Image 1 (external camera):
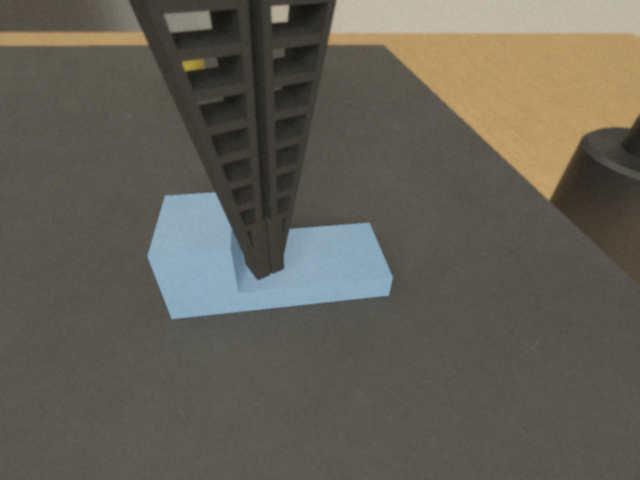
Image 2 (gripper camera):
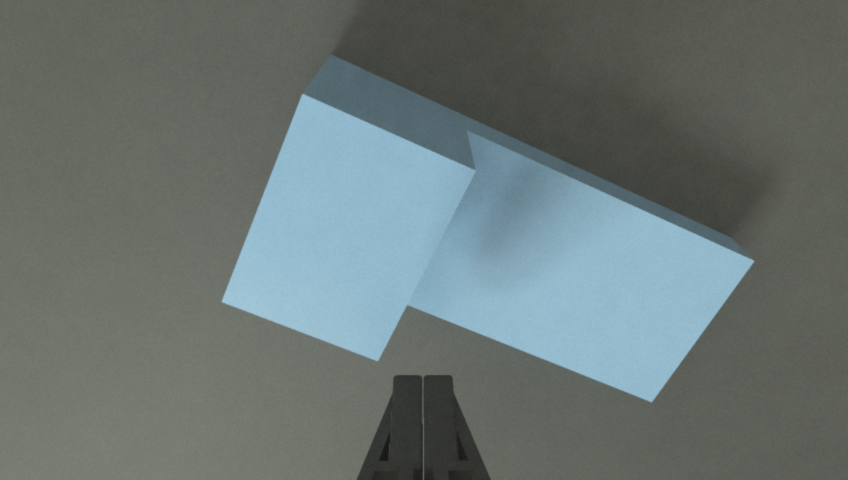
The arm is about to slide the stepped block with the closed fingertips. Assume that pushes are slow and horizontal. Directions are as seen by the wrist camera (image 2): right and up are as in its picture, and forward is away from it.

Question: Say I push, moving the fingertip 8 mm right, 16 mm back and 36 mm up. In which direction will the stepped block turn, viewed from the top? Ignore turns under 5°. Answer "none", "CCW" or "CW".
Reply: none
